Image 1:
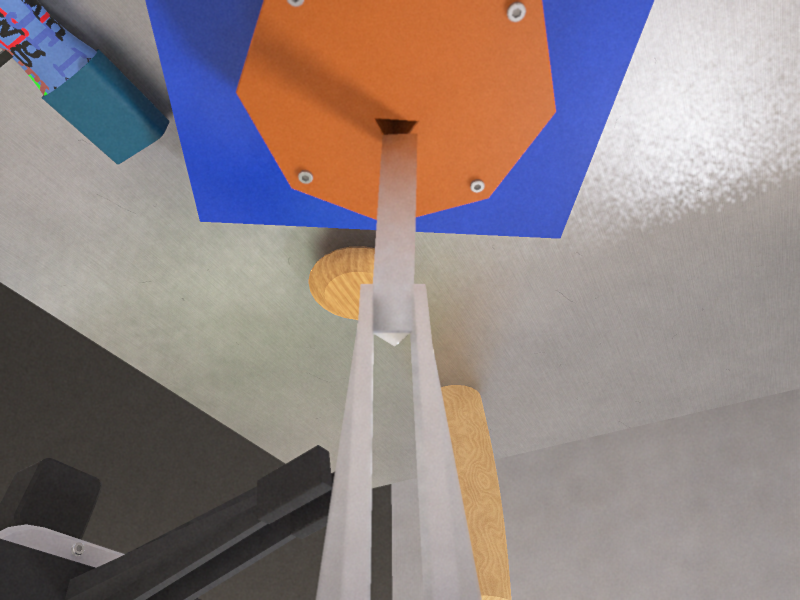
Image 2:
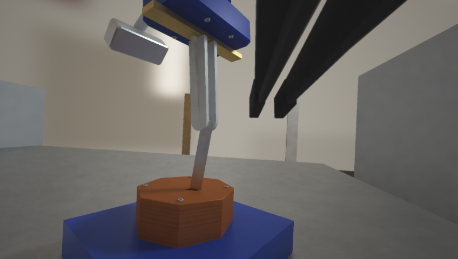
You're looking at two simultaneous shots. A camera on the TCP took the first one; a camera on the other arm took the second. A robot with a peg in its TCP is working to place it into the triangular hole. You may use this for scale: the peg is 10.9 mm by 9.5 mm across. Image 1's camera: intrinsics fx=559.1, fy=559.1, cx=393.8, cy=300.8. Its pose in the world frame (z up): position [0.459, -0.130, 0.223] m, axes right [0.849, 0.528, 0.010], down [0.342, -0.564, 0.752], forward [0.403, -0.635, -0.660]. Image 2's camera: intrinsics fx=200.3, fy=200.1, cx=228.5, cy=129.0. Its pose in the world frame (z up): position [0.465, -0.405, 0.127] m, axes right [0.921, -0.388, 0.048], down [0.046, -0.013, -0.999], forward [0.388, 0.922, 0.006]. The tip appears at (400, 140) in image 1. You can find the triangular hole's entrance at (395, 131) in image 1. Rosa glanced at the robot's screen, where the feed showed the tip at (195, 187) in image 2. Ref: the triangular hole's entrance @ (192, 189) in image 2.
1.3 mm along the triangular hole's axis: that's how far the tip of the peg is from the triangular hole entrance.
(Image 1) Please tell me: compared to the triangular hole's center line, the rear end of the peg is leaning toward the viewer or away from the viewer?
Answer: away

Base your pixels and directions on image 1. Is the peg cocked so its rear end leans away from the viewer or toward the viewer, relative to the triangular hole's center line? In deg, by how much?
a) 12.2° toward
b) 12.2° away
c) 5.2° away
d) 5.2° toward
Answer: b

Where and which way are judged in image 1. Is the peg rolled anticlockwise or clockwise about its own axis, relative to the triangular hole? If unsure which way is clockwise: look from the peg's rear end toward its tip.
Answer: anticlockwise

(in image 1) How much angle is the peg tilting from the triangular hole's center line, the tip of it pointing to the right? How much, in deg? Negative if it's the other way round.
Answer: 3.0

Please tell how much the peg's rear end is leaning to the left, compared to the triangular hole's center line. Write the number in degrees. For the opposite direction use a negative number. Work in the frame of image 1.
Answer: 3.0

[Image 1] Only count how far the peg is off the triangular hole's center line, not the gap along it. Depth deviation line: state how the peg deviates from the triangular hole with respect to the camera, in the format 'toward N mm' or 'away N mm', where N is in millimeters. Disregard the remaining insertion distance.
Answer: away 2.5 mm

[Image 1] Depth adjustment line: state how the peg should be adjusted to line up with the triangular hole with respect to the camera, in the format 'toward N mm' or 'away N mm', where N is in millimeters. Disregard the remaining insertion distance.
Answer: toward 2.5 mm

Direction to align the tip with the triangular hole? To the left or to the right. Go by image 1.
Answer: left
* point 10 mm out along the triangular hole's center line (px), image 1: (395, 149)
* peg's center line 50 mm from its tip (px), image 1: (395, 275)
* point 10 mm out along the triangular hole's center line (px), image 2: (193, 178)
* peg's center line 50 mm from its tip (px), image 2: (204, 139)
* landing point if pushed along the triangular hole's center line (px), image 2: (195, 189)
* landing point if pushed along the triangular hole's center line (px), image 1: (400, 138)

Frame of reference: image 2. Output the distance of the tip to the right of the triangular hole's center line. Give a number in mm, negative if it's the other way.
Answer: 3.0
